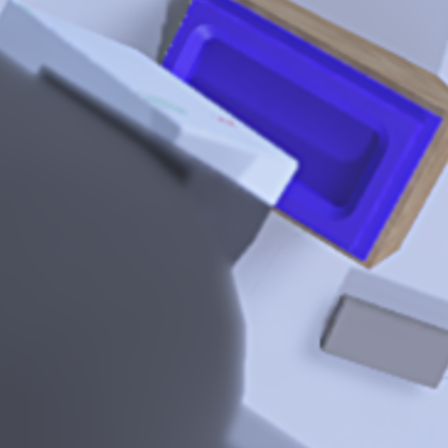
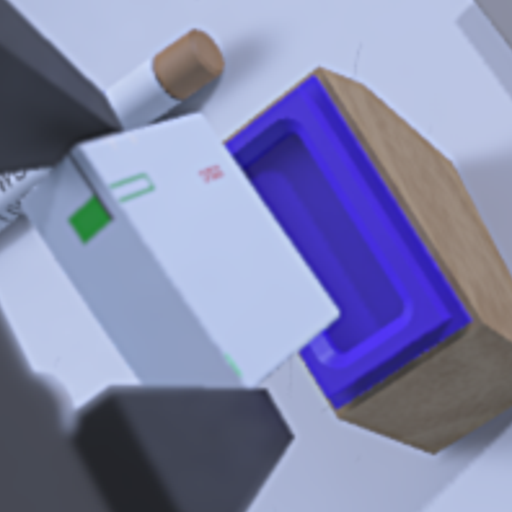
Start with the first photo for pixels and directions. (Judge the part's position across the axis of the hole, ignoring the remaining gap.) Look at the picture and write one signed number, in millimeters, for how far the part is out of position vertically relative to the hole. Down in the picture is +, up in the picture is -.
+1 mm

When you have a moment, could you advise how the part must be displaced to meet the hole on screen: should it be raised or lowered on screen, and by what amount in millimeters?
Raised, 1 mm

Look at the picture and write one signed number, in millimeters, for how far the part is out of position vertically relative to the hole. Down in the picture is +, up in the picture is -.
+1 mm

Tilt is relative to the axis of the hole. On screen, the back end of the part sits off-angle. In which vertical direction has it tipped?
Up

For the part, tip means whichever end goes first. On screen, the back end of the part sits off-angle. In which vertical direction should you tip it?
Down

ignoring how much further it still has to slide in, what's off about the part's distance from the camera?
it's too far

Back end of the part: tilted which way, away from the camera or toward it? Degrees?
Away from the camera, 5°

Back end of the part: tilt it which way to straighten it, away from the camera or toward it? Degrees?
Toward the camera, 5°
